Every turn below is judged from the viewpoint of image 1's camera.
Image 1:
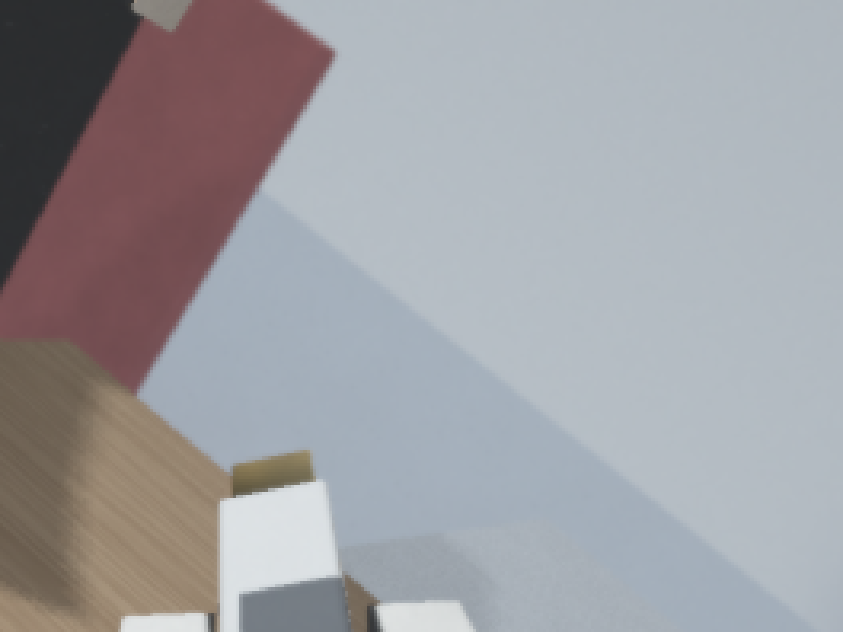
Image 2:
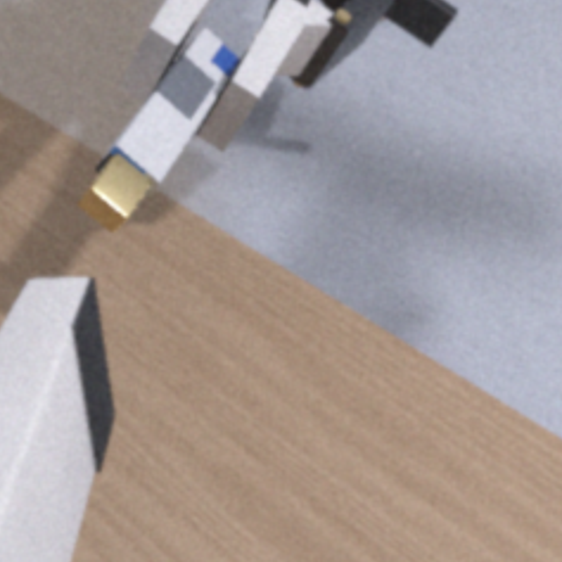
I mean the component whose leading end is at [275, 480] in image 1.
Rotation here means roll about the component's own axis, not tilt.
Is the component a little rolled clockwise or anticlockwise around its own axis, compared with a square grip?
anticlockwise
